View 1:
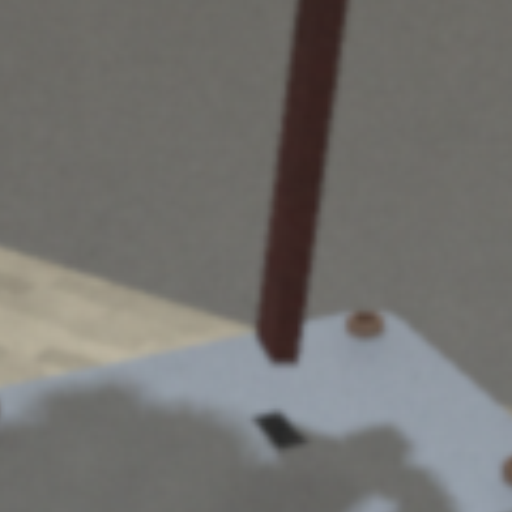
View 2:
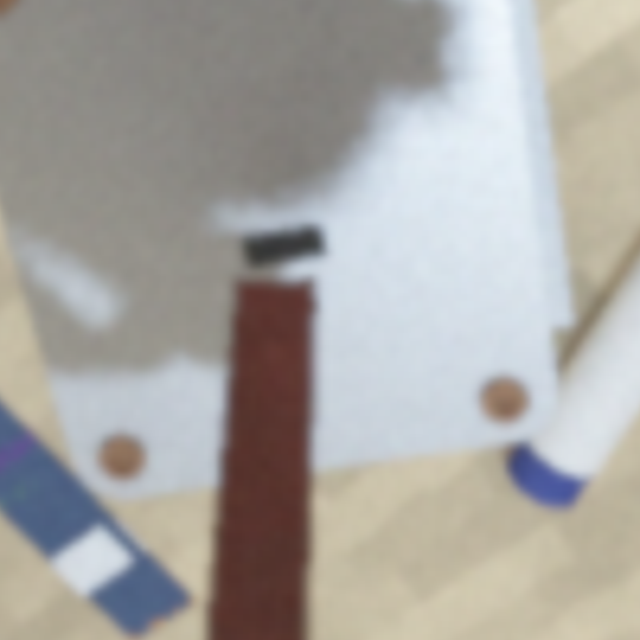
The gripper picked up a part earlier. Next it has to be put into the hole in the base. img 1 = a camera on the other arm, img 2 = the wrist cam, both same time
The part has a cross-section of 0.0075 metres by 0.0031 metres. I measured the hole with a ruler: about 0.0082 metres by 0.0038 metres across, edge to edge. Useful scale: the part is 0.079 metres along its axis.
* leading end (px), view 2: [277, 290]
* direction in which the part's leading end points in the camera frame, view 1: [-0.14, 0.92, 0.35]
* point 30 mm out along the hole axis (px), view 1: [271, 188]
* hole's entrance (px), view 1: [279, 430]
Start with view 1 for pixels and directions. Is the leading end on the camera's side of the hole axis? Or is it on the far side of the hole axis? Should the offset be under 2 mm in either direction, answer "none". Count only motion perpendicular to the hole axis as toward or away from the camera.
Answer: none
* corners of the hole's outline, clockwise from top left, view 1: [250, 417], [280, 410], [308, 442], [278, 450]
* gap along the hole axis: 10.2 mm
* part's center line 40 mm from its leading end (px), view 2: [260, 591]
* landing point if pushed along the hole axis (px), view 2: [284, 245]
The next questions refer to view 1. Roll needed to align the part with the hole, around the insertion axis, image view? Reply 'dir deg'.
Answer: ccw 8
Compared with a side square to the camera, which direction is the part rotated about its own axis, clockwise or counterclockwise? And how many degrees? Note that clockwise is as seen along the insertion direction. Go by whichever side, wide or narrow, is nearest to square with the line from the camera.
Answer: Unclear from this view: somewhere between 9 degrees counterclockwise and 39 degrees counterclockwise. A closer look or another angle would help.
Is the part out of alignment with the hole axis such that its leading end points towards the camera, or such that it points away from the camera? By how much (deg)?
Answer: towards, 3 degrees
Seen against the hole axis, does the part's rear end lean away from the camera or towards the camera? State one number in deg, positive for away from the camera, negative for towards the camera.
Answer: 3
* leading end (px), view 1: [276, 352]
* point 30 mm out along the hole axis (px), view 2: [262, 393]
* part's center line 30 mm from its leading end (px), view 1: [309, 95]
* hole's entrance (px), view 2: [284, 246]
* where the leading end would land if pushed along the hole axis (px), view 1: [278, 430]
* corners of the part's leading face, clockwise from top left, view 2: [235, 277], [317, 274], [318, 302], [237, 305]
